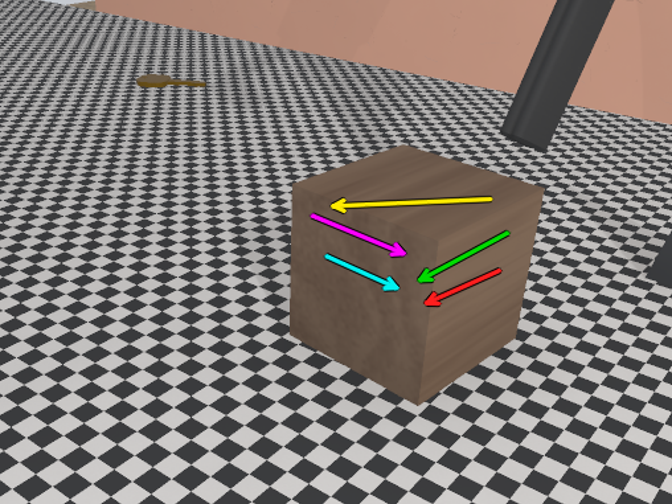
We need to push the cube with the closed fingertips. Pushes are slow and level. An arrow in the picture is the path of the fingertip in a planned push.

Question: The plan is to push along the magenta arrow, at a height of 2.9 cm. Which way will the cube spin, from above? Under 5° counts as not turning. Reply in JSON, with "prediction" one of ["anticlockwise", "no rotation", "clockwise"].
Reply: {"prediction": "clockwise"}

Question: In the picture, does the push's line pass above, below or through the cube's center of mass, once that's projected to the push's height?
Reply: Above it

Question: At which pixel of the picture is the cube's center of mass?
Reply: [410, 265]

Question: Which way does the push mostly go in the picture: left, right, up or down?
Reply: right
